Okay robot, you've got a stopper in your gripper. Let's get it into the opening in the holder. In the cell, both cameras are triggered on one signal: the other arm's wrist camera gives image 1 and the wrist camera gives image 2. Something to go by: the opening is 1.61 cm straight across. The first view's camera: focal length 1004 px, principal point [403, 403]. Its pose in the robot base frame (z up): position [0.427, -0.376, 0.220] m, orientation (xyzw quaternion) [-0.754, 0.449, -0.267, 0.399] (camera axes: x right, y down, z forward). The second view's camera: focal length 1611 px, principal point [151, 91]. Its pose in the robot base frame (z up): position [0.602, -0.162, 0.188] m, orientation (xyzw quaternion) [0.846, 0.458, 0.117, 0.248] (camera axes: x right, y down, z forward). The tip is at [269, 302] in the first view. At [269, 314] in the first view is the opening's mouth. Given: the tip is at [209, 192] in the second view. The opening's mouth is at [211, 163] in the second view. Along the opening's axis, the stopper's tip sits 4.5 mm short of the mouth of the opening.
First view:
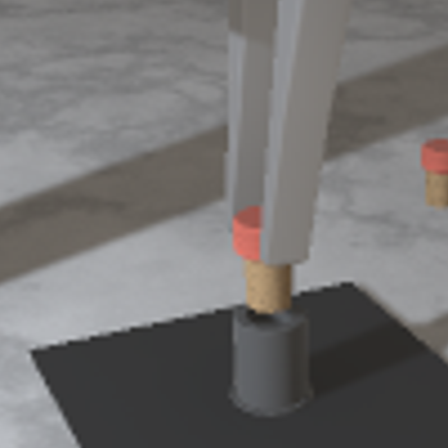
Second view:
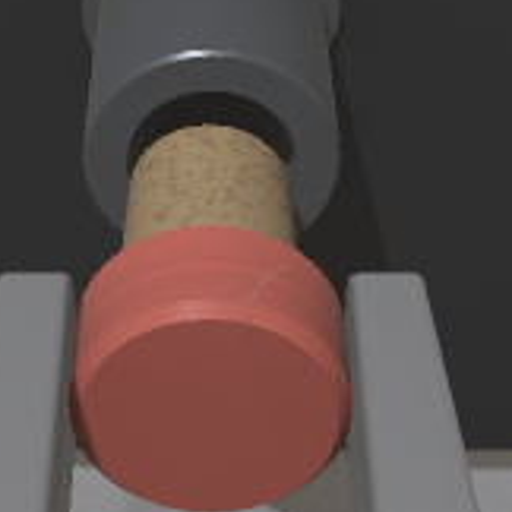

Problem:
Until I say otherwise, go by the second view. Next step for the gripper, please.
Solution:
It's lined up and straight, so push it straight in.
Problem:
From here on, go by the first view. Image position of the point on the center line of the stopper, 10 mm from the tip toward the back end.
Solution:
[268, 274]
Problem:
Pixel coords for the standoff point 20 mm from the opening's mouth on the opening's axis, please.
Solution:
[267, 258]
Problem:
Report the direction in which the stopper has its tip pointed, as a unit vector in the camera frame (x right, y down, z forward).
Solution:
[-0.04, 0.84, 0.54]
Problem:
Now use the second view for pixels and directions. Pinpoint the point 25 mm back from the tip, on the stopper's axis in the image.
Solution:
[209, 377]
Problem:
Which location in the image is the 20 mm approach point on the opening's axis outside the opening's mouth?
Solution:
[211, 299]
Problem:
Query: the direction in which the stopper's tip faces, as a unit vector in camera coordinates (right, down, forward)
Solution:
[0.03, -0.52, 0.85]
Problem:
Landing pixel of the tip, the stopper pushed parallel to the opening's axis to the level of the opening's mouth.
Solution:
[209, 164]
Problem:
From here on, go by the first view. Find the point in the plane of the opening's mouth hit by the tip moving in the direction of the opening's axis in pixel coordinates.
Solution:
[270, 314]
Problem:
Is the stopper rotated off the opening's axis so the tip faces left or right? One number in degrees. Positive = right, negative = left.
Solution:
0
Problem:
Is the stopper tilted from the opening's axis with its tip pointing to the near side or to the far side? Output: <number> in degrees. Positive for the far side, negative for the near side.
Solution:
0
